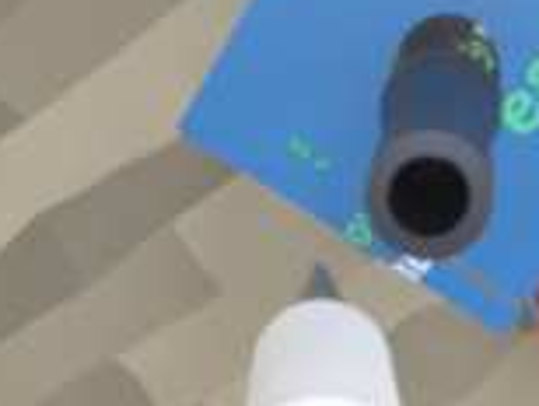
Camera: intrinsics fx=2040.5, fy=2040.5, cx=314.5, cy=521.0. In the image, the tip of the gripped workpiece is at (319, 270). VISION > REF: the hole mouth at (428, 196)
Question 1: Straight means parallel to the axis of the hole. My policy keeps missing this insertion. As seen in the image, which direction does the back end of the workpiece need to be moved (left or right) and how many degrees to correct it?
Left, 4 degrees

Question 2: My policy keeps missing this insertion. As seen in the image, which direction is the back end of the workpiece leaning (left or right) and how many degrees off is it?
Right, 4 degrees

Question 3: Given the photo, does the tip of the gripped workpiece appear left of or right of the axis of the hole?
Left

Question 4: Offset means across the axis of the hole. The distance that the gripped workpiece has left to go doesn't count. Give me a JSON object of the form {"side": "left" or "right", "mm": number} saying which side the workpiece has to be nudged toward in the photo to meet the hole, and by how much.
{"side": "right", "mm": 10.4}

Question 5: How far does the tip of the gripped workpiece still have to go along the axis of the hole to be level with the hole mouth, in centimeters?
Unclear from nearly end-on: roughly 0.00 to 1.30 cm. A look from the side would help.

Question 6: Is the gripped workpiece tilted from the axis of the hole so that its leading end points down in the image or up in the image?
Down

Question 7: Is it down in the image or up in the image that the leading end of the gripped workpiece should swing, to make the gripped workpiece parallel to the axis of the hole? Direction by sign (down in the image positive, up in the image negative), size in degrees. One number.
-4

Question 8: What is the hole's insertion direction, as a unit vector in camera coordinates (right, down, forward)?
[0.08, -0.32, 0.95]

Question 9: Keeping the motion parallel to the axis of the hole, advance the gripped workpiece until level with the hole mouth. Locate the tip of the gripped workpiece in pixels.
(326, 250)

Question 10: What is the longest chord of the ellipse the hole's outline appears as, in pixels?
83 px

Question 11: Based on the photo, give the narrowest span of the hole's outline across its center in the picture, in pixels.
82 px

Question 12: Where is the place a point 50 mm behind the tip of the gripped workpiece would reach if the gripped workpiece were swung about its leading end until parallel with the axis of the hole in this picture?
(270, 403)

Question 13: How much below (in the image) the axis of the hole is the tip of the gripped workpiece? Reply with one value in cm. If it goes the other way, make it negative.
0.57

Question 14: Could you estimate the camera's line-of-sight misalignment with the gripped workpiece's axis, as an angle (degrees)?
7°
